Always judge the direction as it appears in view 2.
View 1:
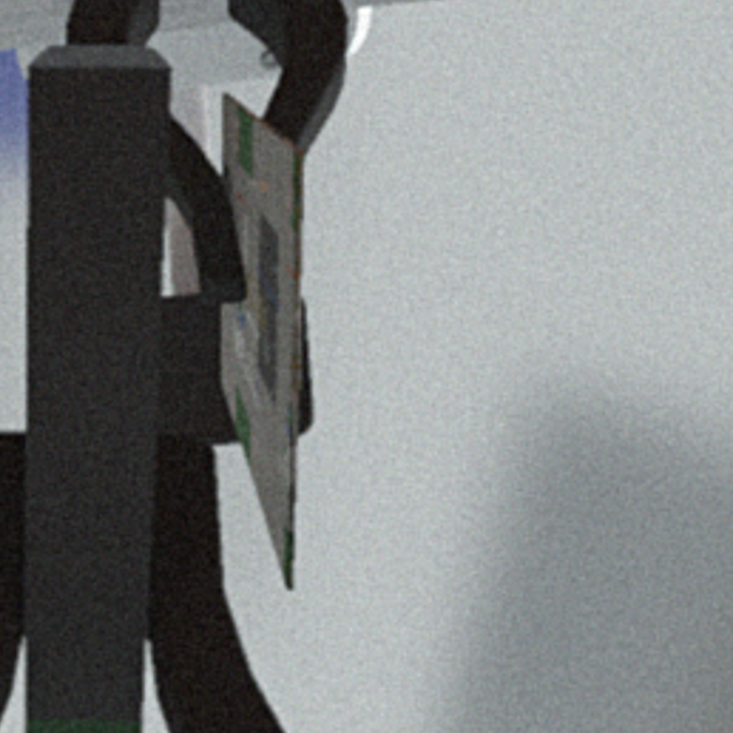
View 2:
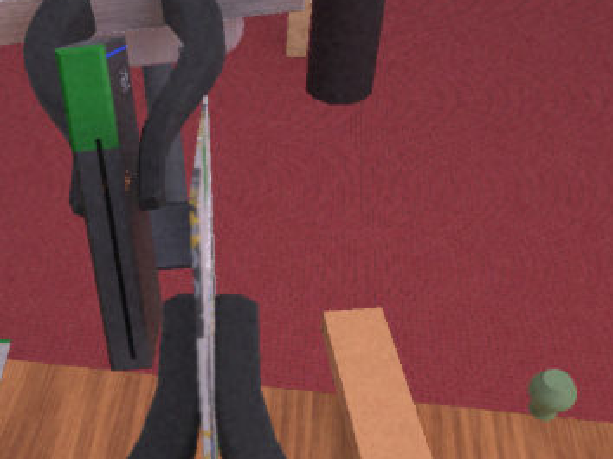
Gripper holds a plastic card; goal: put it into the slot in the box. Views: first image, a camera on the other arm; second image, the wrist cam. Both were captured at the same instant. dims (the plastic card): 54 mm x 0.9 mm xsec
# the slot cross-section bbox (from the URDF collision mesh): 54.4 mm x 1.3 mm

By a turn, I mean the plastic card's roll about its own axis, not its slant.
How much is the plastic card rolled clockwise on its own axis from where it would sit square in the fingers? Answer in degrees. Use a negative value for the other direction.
-3
